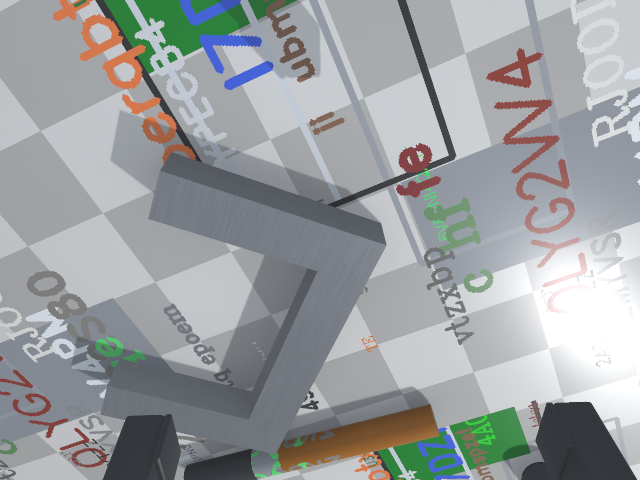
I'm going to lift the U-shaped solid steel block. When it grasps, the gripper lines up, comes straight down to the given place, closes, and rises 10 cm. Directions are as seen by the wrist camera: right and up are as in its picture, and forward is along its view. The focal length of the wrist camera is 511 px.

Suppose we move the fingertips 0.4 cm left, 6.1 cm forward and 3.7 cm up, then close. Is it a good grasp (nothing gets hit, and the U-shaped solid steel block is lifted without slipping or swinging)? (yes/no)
no

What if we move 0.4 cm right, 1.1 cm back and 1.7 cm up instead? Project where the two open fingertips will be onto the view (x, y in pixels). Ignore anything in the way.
(179, 383) and (571, 371)

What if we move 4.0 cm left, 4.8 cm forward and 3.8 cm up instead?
(107, 283) and (381, 275)

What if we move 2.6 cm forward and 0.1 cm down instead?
(198, 405) and (506, 395)

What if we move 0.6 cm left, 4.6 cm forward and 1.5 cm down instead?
(195, 425) and (471, 417)

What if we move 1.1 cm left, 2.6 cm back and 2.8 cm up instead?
(96, 354) and (538, 341)

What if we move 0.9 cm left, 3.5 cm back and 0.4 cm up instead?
(89, 473) and (566, 458)
